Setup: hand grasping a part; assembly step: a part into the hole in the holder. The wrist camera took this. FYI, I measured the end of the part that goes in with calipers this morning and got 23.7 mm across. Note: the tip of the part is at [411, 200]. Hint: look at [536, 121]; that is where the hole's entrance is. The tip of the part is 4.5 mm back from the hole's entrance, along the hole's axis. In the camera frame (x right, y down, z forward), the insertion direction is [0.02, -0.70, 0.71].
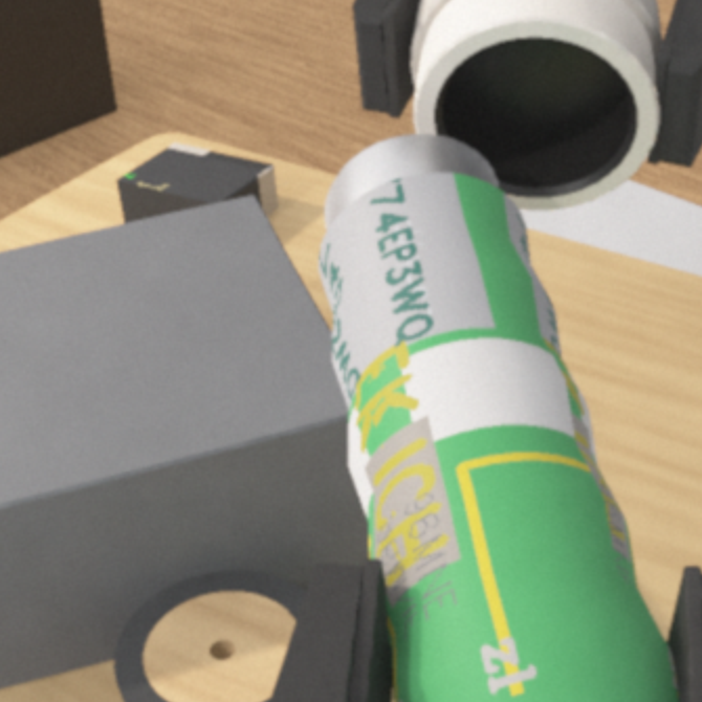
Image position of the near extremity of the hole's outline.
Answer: [546, 44]

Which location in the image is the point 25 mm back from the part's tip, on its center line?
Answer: [443, 335]

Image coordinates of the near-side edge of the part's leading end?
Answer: [413, 134]

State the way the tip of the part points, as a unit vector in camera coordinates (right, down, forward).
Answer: [-0.23, -0.68, 0.70]

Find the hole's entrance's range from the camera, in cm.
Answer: 15.5 cm

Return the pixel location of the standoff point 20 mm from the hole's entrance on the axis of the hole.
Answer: [532, 225]

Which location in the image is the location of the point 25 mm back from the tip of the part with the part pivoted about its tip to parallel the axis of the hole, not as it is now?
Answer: [391, 340]

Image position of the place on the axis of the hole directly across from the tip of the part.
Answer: [535, 143]

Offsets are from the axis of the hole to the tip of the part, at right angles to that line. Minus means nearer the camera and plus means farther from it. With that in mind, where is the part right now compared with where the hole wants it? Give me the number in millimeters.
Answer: +11.8 mm

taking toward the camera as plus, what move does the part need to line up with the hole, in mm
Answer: +11.8 mm

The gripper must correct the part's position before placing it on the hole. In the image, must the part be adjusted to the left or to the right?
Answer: To the right

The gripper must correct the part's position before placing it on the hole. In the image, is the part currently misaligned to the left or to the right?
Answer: To the left

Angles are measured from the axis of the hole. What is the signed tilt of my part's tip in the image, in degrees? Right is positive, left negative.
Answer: -14°

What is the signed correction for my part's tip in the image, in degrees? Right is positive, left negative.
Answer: 14°

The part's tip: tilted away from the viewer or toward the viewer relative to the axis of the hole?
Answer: away

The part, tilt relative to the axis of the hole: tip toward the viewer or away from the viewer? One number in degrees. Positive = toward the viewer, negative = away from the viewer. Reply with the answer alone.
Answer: -2

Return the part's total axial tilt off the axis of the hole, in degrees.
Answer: 14
